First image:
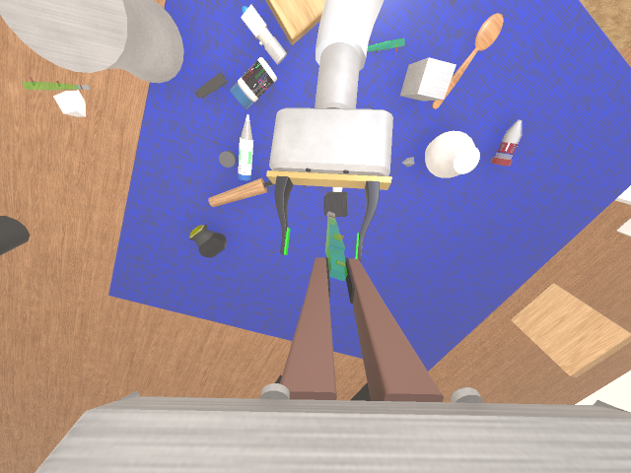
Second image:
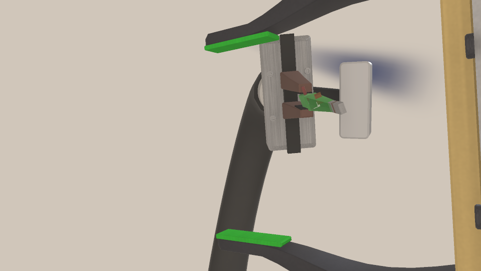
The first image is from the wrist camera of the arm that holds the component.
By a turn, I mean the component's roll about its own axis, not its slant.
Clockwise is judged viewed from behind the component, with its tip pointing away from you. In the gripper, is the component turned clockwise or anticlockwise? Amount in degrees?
clockwise, 18°
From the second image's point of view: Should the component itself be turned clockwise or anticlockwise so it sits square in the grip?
clockwise
